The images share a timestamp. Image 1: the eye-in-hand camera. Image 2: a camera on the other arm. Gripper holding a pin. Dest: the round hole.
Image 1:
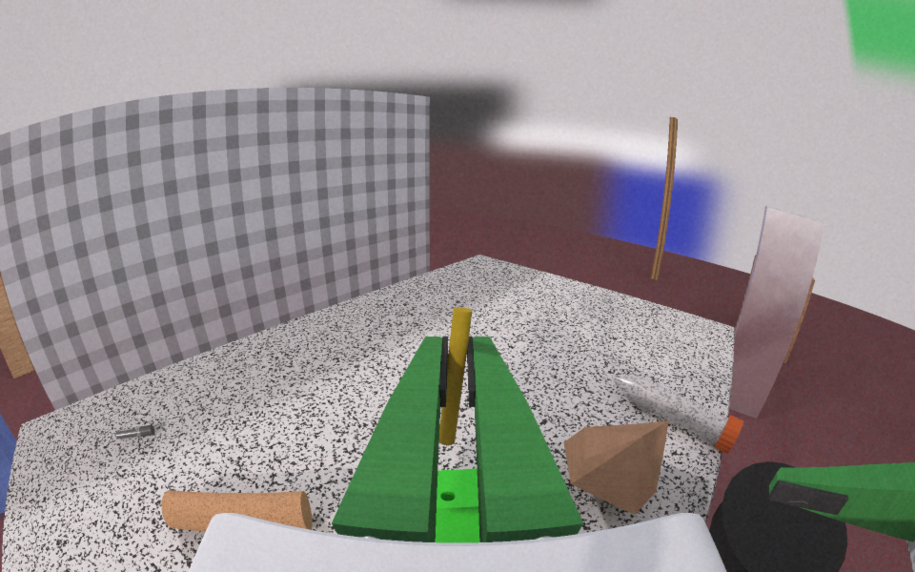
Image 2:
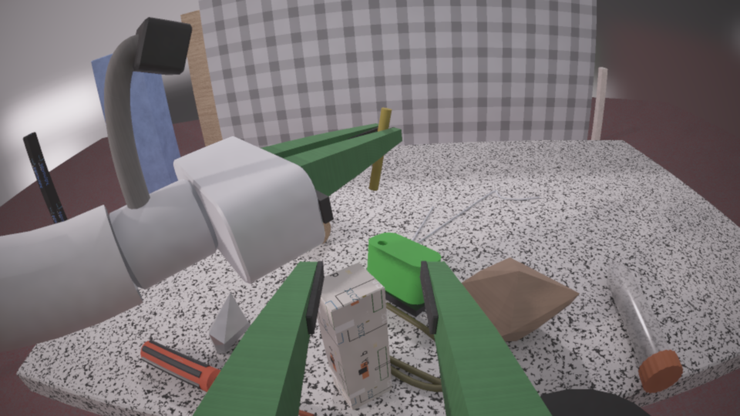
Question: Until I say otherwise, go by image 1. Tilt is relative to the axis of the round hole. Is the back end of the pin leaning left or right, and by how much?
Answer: Right, 6.6°

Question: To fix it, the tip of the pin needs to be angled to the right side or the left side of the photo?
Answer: It needs to be angled to the right side.

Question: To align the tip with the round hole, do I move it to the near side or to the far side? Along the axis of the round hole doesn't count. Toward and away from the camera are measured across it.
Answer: Far side

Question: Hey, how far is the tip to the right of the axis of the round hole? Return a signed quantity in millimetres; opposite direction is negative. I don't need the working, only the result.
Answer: 0
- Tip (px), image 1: (446, 440)
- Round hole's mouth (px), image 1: (448, 495)
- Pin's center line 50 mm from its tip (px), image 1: (459, 339)
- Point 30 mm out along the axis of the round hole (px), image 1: (447, 456)
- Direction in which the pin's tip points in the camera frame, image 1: [-0.11, 0.98, 0.17]
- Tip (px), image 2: (373, 188)
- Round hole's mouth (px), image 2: (382, 242)
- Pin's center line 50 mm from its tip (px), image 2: (383, 125)
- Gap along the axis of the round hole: 50 mm
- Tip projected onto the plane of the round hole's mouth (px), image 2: (370, 247)
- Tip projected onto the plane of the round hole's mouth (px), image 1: (448, 513)
